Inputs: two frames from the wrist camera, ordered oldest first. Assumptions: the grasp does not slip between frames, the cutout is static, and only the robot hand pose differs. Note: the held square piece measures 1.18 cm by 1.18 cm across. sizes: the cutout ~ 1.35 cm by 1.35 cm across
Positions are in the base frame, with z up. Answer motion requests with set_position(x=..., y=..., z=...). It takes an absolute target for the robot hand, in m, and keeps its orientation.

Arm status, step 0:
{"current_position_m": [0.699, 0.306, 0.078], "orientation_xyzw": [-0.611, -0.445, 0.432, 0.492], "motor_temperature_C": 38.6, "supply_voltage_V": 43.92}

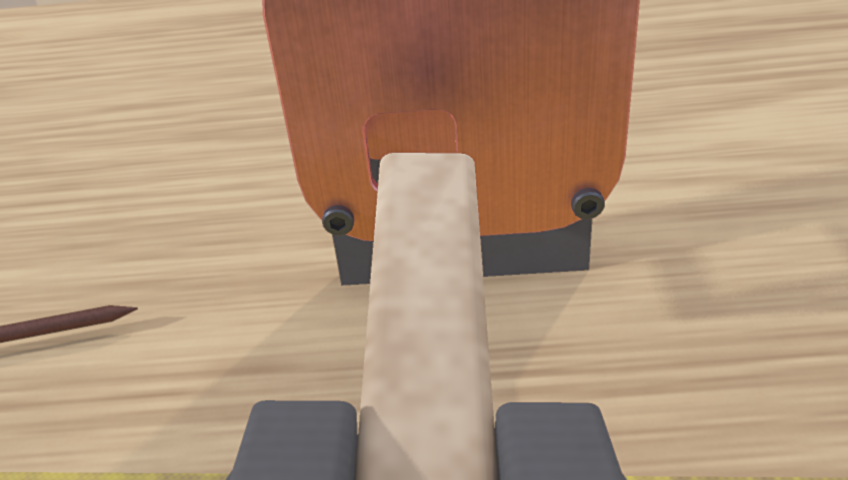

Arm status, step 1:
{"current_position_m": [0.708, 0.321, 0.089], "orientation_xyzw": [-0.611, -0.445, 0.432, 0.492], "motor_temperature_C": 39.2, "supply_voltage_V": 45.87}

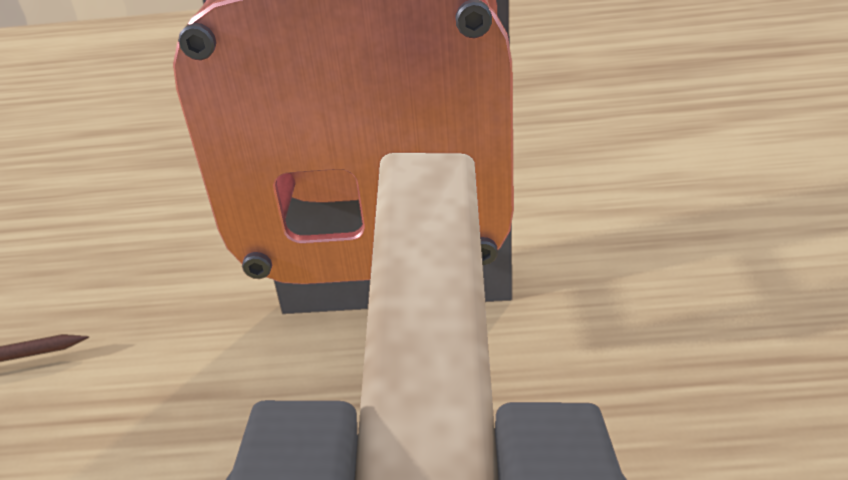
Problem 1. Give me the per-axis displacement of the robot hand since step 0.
[0.009, 0.015, 0.011]
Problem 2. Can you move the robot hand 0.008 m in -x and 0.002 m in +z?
set_position(x=0.700, y=0.321, z=0.091)
